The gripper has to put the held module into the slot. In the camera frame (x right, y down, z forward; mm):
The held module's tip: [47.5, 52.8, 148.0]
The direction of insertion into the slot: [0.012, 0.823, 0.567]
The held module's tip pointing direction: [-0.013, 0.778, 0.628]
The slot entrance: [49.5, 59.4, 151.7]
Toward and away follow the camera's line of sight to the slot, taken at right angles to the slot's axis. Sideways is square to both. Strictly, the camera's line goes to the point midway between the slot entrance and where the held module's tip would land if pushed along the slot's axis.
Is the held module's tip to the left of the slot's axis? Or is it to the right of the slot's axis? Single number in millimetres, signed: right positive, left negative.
-2.0
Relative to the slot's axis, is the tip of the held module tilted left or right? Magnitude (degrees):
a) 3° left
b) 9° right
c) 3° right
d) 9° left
a
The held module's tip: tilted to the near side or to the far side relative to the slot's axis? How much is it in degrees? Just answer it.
far side, 3°
